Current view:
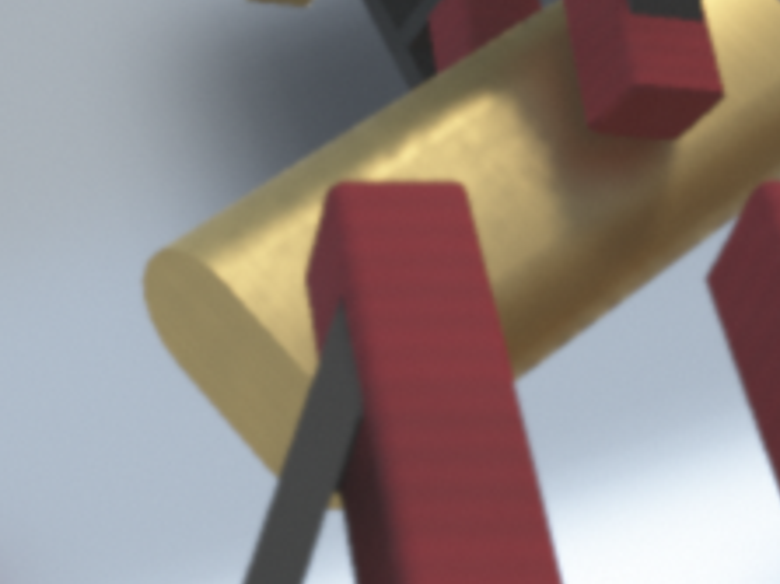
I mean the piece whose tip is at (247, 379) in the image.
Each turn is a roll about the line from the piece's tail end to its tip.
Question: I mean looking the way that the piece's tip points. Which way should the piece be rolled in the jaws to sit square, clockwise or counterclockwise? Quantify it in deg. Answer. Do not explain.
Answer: Counterclockwise, 4 degrees
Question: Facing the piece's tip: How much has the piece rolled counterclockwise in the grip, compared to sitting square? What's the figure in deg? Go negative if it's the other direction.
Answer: 4
